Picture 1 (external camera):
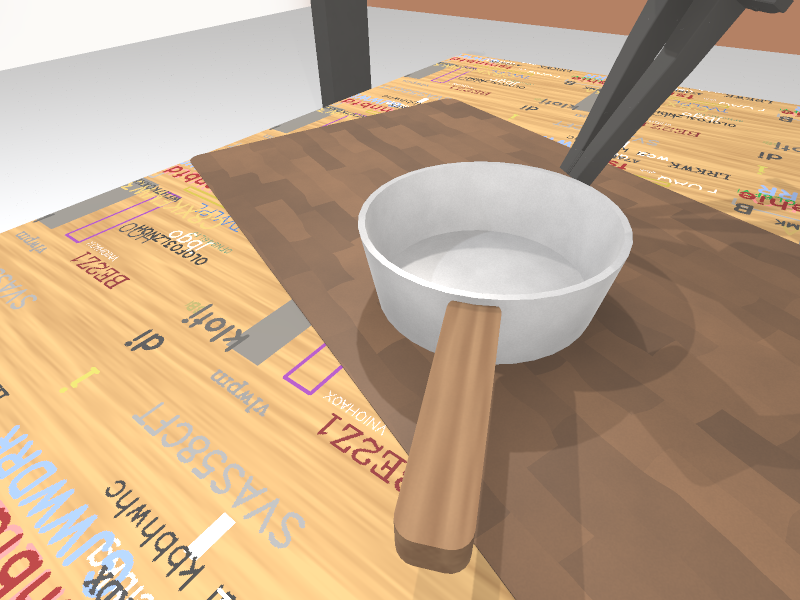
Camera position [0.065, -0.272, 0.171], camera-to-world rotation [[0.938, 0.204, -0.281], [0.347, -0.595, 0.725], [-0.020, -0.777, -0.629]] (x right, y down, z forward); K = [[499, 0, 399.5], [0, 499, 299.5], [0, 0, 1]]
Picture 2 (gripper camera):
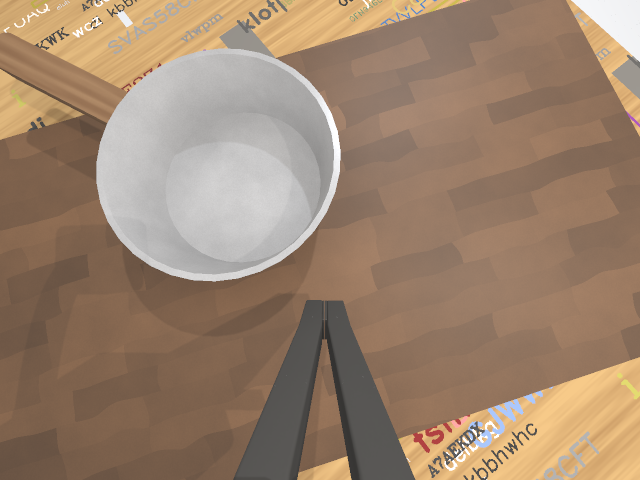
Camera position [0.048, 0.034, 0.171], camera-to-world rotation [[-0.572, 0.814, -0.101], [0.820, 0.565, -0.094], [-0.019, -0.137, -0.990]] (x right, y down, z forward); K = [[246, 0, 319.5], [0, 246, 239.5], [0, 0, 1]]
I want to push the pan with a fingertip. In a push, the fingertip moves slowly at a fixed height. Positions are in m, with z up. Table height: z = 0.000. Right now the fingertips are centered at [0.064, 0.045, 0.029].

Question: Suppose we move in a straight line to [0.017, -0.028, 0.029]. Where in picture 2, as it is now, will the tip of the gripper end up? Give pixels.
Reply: [269, 172]

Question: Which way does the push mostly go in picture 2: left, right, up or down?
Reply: up

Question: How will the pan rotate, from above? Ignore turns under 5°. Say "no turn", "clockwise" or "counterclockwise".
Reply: counterclockwise
